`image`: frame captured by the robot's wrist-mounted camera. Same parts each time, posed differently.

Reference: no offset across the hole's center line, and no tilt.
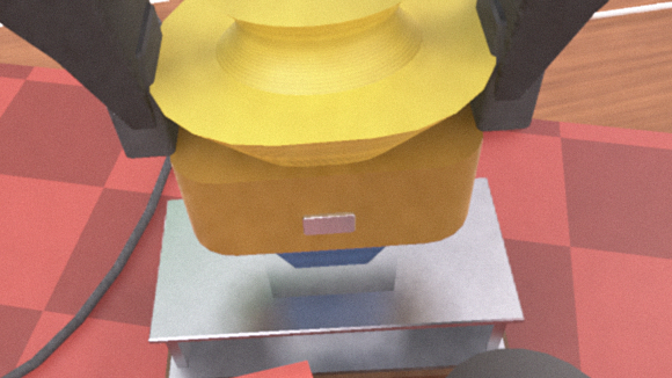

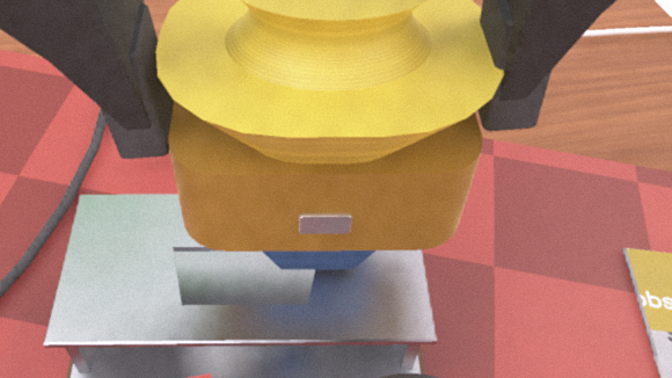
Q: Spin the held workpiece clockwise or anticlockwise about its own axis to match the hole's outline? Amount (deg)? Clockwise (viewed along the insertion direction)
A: 0 degrees
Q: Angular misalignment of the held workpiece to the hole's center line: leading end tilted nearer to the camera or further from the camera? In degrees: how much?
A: 1 degree nearer
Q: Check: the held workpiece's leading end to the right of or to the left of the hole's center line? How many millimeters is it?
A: 17.2 mm right
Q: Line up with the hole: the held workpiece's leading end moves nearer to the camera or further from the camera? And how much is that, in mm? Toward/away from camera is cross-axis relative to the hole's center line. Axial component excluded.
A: 4.5 mm nearer
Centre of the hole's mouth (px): [245, 274]
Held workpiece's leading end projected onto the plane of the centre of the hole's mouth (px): [316, 258]

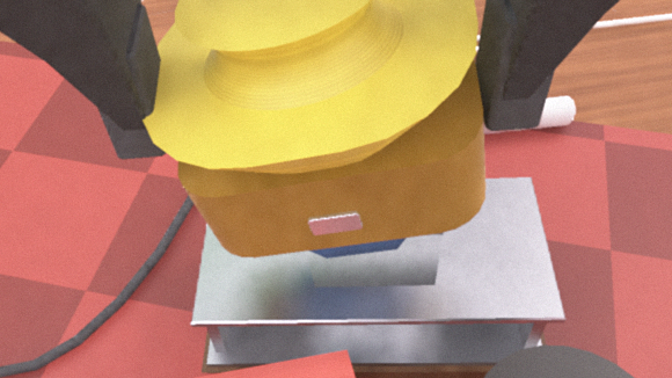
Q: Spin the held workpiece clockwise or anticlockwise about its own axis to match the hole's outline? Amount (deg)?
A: 0 degrees
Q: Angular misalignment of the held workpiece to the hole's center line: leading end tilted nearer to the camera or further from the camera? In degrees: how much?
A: 5 degrees further
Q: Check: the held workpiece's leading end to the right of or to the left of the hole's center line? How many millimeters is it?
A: 3.0 mm left
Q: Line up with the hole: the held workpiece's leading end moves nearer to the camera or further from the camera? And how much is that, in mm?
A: 0.0 mm
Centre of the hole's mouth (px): [373, 258]
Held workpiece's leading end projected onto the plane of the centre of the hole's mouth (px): [361, 258]

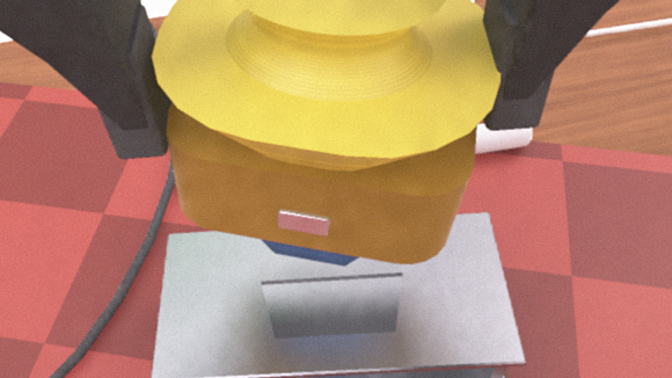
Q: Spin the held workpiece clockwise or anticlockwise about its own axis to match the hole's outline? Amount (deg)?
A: 13 degrees anticlockwise
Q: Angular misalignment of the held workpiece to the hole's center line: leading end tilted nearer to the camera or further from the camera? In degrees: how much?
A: 2 degrees further
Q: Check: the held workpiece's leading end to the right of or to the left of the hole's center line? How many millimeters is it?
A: 3.6 mm left
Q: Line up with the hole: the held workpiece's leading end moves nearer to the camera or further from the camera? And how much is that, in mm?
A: 10.5 mm nearer
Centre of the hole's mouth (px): [333, 305]
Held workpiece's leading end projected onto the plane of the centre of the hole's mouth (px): [316, 272]

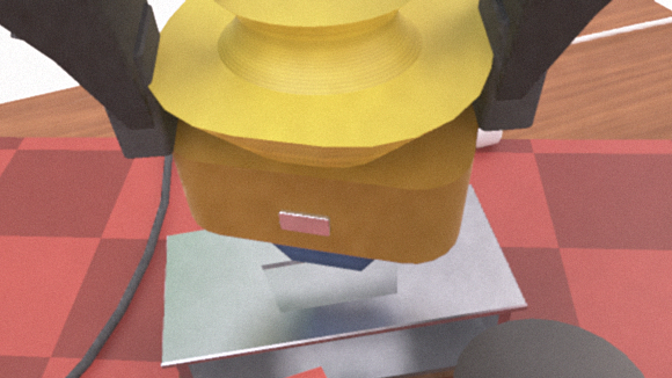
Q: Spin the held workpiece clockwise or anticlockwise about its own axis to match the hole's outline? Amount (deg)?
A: 22 degrees anticlockwise
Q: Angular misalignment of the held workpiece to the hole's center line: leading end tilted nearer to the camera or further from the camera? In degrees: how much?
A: 6 degrees further
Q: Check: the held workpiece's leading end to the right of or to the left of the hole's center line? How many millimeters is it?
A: 0.0 mm
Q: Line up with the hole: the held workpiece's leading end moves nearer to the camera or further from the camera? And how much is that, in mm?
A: 1.0 mm further
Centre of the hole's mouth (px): [333, 277]
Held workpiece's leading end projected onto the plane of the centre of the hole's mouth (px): [334, 280]

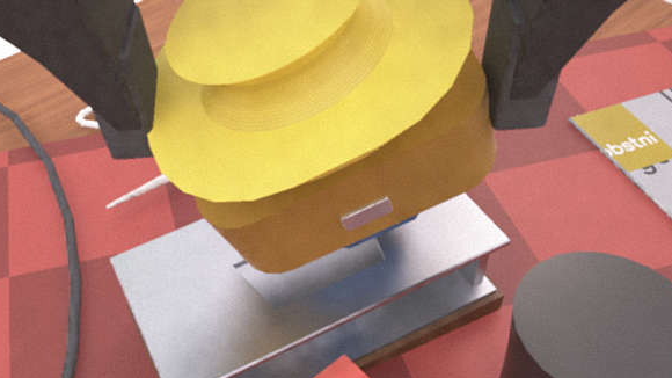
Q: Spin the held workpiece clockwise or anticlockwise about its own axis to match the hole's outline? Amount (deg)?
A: 13 degrees anticlockwise
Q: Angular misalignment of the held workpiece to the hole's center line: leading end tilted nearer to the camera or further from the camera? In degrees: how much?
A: 11 degrees further
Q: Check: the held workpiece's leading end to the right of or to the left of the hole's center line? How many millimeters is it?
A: 15.1 mm right
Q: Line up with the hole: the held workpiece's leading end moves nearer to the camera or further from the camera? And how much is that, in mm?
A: 9.2 mm nearer
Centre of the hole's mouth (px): [315, 259]
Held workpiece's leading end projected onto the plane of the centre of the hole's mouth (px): [375, 228]
